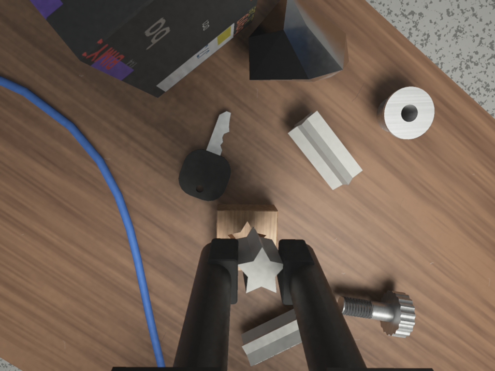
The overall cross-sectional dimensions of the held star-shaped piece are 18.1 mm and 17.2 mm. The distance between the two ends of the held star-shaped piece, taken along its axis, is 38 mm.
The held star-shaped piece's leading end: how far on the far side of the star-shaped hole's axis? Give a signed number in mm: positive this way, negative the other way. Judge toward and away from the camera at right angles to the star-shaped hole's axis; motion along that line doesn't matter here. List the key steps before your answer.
Tip at (252, 245), star-shaped hole at (246, 241)
Gap along the axis ≈ 13.0 mm
Pushed straight in, it lands at (250, 237)
Its miss has a component of 3.0 px to the near side
Scale that way ≈ 1.88 px/mm
Offset = 3.0 / 1.88 = 1.6 mm
=> -1.6
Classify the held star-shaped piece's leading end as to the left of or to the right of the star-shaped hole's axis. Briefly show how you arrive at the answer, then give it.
Tip at (252, 245), star-shaped hole at (246, 241)
Gap along the axis ≈ 13.0 mm
Pushed straight in, it lands at (250, 237)
Its miss has a component of 4.8 px right
Scale that way ≈ 1.95 px/mm
Offset = 4.8 / 1.95 = 2.5 mm
=> Right
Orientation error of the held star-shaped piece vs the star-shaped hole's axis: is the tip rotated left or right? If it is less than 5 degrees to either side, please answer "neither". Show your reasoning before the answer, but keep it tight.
Tip at (252, 245)
30 mm back along its center line: (259, 265)
If it were straight, that would be at (258, 270)
The difference has a component of 1.6 px right
At about 2.56 px/mm, that's 1.6 / 2.56 = 0.6 mm
Its rear end leans asin(0.6 / 30) = 1° that way, so its tip points left
=> neither
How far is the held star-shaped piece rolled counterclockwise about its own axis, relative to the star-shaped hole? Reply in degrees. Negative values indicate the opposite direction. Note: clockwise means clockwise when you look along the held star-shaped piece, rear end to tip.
0
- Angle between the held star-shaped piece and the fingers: 10 degrees
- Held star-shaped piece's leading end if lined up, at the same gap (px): (248, 249)
